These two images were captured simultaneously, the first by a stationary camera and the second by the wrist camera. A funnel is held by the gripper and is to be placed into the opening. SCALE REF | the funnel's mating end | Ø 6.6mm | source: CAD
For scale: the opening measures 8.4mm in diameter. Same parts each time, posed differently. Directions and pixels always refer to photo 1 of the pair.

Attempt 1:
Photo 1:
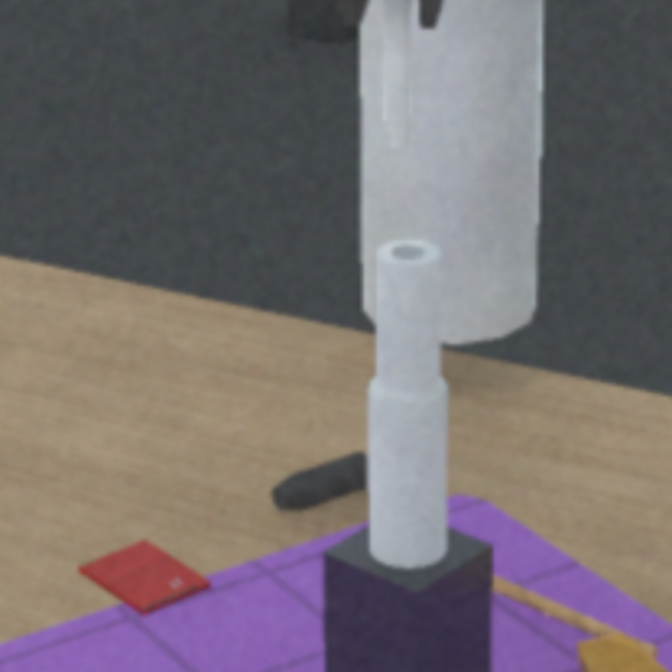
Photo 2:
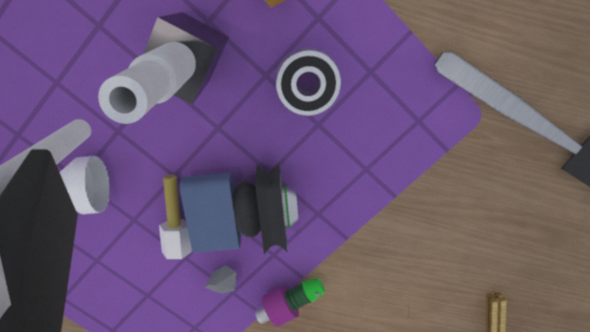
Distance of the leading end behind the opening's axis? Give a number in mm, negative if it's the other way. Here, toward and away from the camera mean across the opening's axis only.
-1

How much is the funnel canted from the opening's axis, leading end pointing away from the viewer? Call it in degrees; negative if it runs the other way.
0
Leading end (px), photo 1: (397, 143)
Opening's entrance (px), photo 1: (408, 252)
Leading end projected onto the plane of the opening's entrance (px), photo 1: (397, 253)
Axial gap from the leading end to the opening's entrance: 27 mm

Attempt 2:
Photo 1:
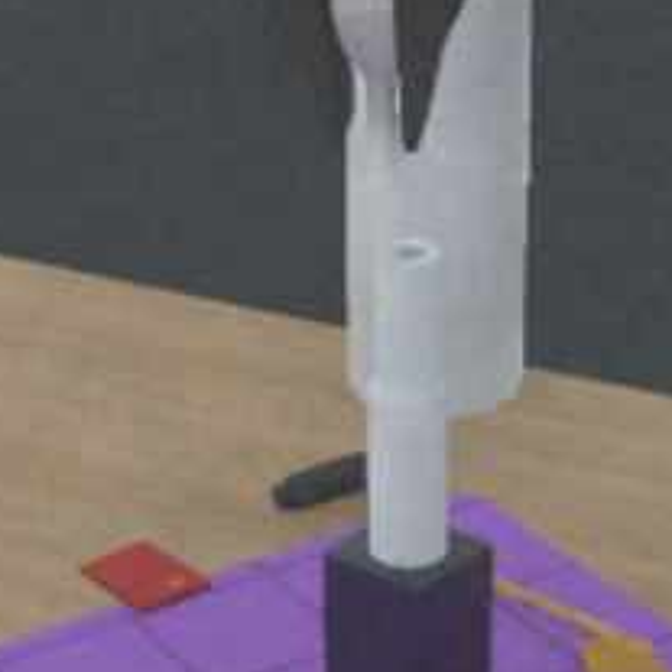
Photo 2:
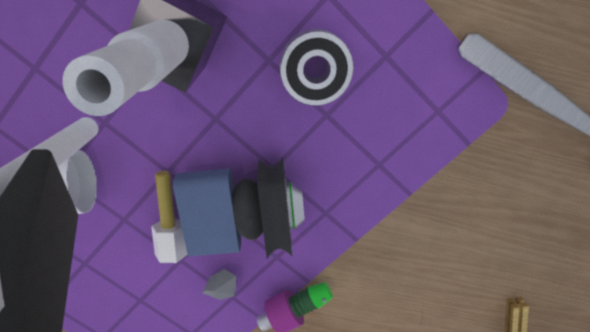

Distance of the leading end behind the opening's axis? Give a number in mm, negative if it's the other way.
-9

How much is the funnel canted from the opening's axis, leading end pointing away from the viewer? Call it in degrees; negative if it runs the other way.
0
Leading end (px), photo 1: (388, 261)
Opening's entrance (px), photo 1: (408, 252)
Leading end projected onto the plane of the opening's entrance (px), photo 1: (388, 268)
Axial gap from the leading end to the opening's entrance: 2 mm

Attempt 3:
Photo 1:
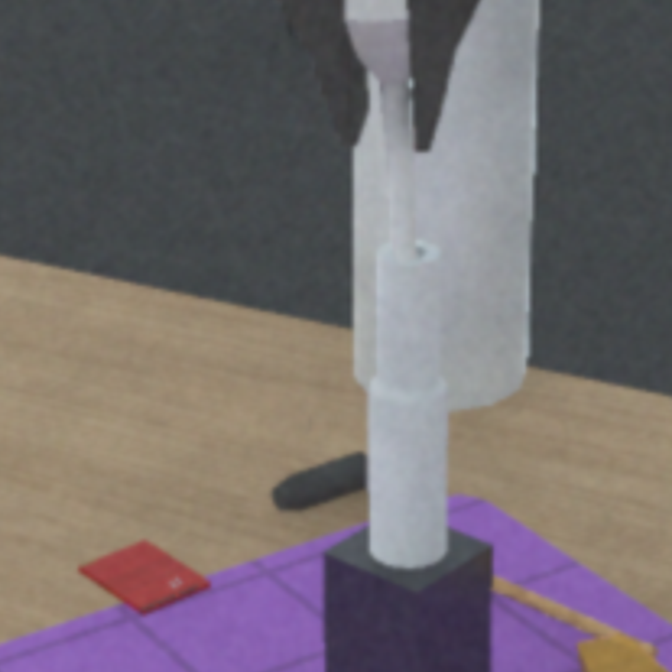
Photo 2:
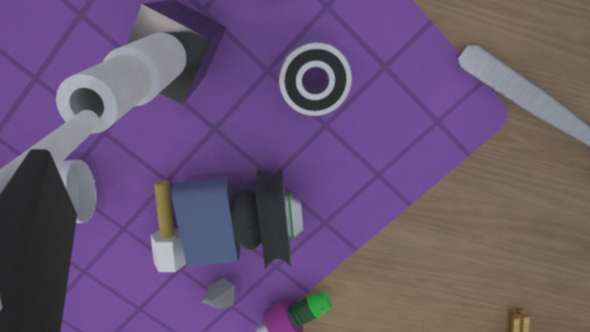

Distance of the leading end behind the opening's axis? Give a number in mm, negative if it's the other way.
-4

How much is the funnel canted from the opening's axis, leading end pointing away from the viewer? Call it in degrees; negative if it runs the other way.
+3
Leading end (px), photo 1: (404, 257)
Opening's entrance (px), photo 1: (408, 252)
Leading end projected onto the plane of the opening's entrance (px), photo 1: (404, 258)
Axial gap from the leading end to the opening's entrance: 0 mm
